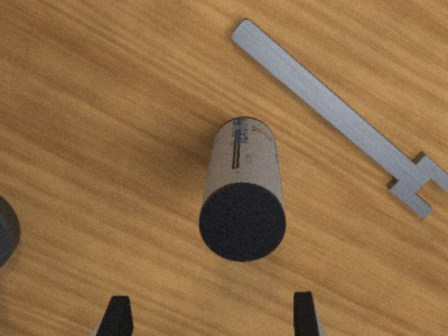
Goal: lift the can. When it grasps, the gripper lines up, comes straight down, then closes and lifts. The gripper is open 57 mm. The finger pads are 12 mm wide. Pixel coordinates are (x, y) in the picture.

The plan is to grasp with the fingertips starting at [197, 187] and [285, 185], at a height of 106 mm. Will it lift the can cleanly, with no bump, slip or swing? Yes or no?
Yes
